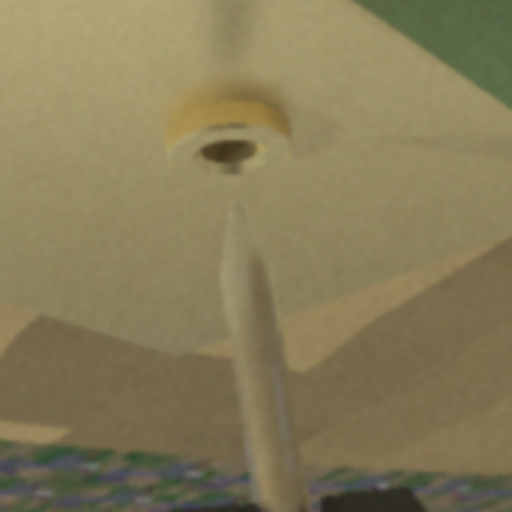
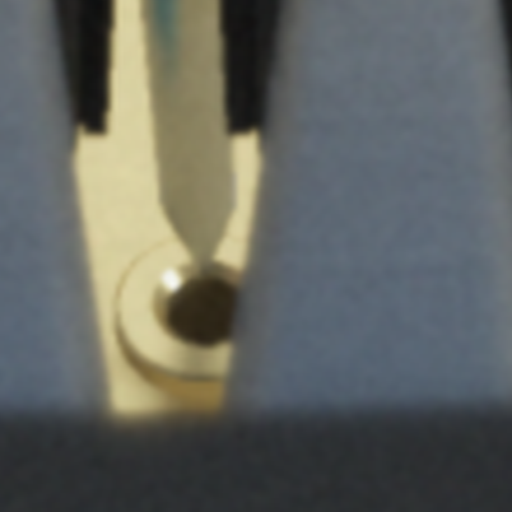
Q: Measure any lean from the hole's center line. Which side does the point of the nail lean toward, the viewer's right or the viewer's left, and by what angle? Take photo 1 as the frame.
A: The viewer's left, 4°
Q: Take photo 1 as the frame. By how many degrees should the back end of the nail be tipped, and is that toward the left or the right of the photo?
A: 4°, toward the left.
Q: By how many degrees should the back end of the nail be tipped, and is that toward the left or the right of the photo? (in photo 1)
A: 4°, toward the left.
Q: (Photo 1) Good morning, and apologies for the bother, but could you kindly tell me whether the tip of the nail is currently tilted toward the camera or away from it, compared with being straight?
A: Toward
